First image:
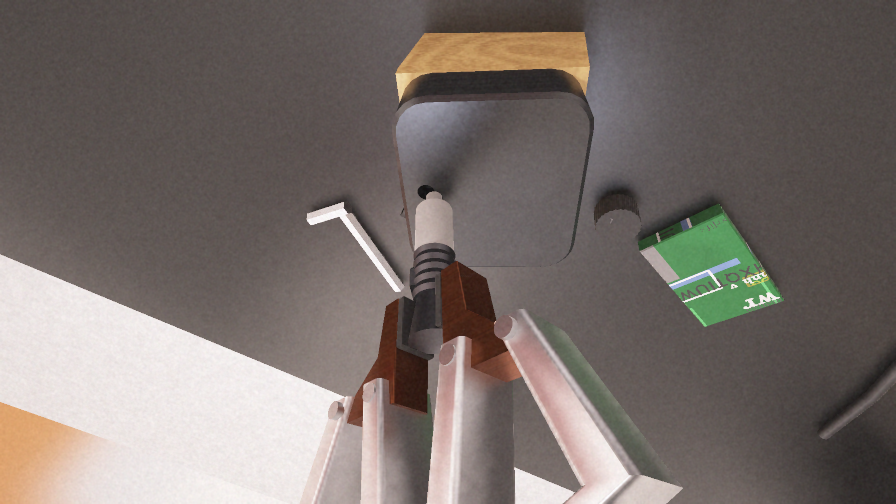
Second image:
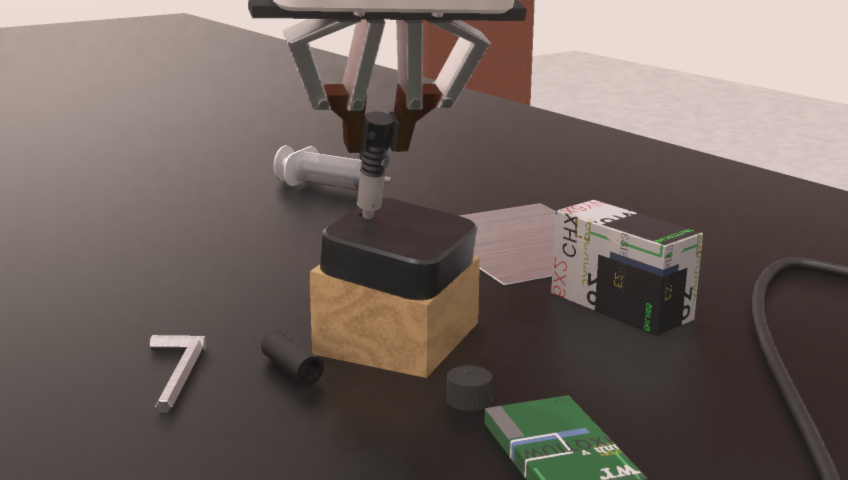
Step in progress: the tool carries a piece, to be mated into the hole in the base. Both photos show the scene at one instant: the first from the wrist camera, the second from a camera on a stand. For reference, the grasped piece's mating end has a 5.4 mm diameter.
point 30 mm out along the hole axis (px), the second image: (370, 155)
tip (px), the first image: (434, 197)
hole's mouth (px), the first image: (426, 192)
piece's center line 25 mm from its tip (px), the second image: (373, 170)
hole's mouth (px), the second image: (364, 215)
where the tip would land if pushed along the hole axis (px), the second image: (367, 217)
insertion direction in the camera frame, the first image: [0.06, -0.67, 0.74]
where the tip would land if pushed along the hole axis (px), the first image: (434, 196)
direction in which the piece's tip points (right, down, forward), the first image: [-0.03, -0.77, 0.64]
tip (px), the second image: (367, 216)

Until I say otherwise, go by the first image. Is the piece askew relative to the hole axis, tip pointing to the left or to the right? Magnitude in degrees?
7 degrees left

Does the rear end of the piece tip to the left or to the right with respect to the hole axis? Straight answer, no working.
right
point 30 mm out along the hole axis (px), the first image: (414, 254)

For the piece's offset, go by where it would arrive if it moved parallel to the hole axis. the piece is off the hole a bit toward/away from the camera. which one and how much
away, 1.0 mm
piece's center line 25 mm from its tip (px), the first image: (434, 256)

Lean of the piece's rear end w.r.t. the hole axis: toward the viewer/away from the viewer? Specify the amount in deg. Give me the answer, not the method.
7 degrees away

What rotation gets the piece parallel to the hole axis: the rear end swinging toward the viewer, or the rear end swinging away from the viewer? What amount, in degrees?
7 degrees toward
